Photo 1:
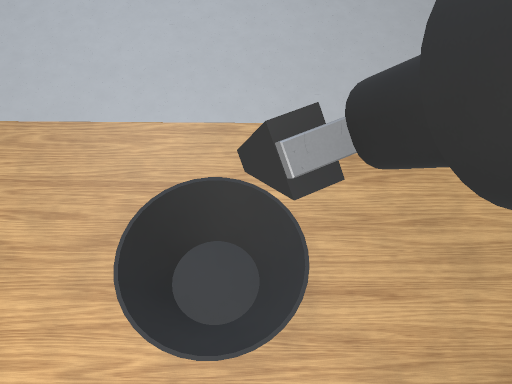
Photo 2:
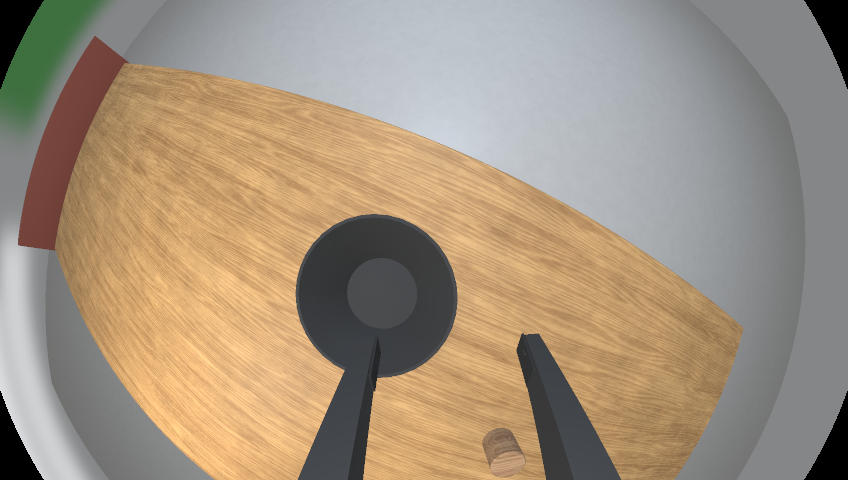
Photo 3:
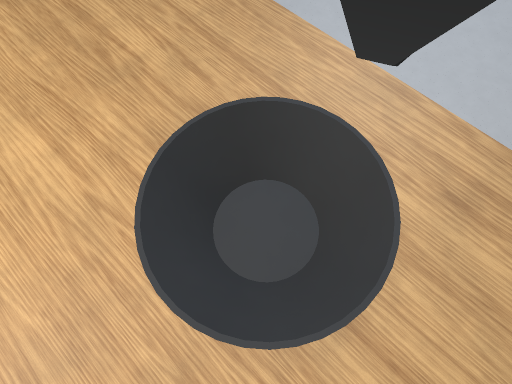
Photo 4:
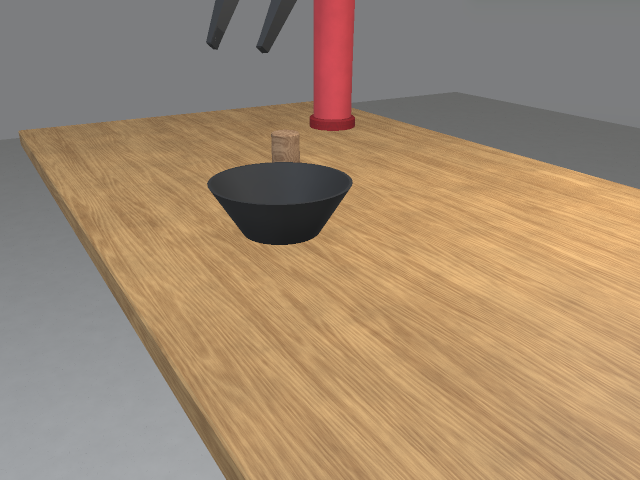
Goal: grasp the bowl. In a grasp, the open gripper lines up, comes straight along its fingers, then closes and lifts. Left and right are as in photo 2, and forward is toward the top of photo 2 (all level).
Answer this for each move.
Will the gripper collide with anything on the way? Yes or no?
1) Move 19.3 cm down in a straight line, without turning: Yes
